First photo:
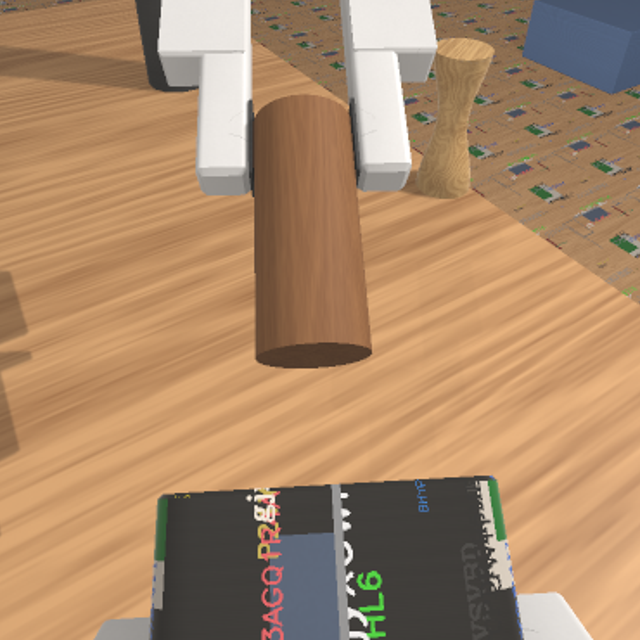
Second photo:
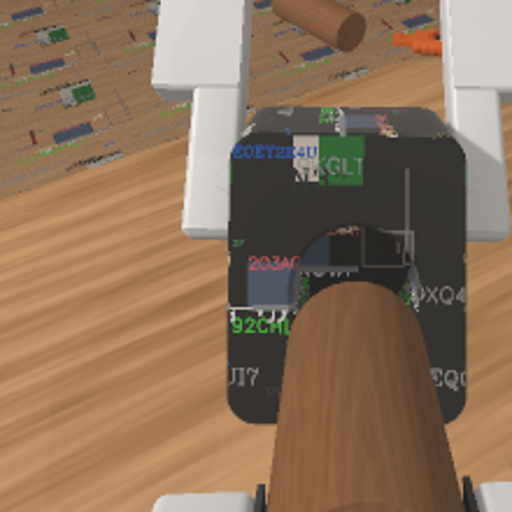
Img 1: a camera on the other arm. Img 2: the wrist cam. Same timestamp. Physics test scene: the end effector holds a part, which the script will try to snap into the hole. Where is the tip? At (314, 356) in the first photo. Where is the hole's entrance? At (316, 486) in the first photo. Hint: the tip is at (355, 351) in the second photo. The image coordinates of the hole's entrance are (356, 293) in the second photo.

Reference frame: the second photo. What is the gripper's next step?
Move the part 0.9 mm right. Then guide it straight in.
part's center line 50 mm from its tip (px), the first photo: (304, 162)
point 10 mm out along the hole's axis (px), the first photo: (313, 433)
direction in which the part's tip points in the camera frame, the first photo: [0.05, 0.90, -0.43]
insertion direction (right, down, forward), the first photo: [0.05, 0.90, -0.42]
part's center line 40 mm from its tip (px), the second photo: (363, 491)
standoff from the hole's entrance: 26.1 mm
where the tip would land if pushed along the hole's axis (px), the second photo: (353, 295)
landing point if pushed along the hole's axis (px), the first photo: (320, 485)
